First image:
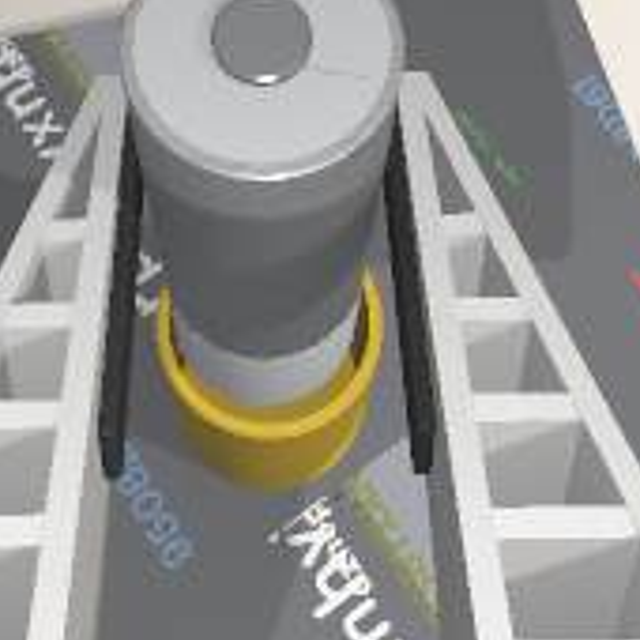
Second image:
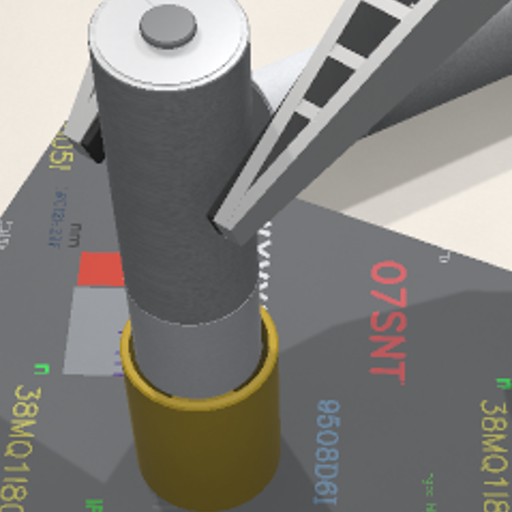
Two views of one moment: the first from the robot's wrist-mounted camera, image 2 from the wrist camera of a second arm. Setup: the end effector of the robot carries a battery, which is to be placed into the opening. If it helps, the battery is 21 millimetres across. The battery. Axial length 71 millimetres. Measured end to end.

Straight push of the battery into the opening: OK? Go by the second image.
Not yet. Shift the battery 0.9 mm away from the viewer. Then slide it straight in.
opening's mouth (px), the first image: (269, 319)
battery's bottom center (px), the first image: (264, 312)
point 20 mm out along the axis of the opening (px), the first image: (269, 265)
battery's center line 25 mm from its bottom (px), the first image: (264, 242)
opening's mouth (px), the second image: (199, 343)
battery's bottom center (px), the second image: (198, 347)
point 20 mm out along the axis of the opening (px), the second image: (192, 267)
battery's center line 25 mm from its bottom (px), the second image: (189, 251)
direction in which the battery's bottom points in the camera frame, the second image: [-0.02, 0.51, 0.86]
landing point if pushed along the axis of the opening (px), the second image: (198, 348)
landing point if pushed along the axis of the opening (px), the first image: (264, 312)
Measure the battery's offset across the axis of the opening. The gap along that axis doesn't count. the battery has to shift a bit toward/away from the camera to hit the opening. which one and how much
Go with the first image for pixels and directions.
toward, 0.8 mm
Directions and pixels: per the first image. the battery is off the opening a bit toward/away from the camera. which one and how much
away, 0.8 mm
